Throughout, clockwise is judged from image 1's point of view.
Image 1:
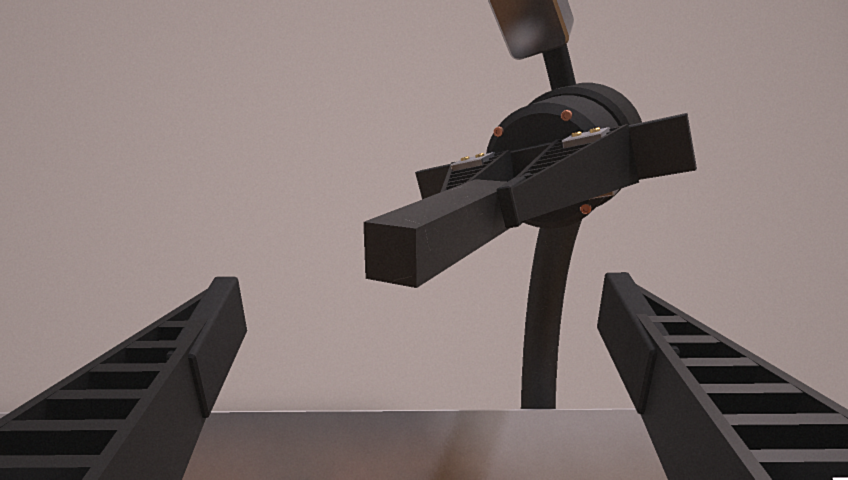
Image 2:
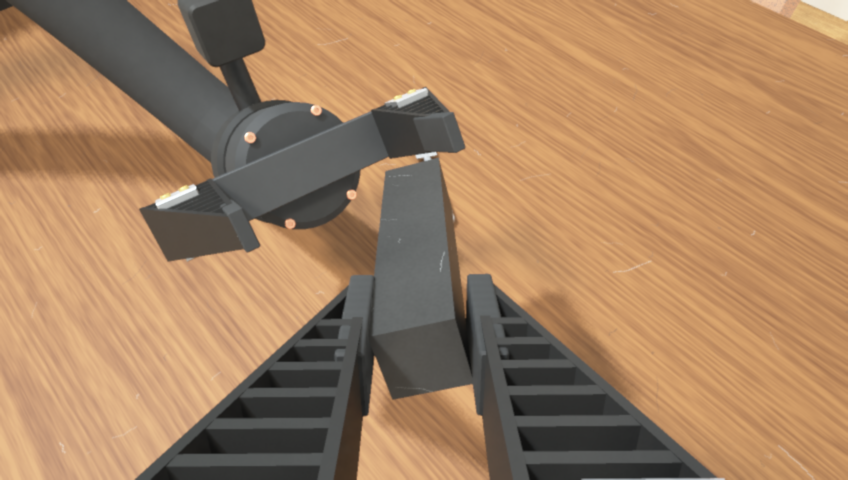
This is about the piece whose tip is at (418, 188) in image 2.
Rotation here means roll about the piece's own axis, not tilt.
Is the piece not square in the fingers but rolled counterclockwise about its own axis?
no

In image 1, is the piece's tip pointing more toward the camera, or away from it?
toward

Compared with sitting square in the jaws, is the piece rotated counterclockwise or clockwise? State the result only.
clockwise
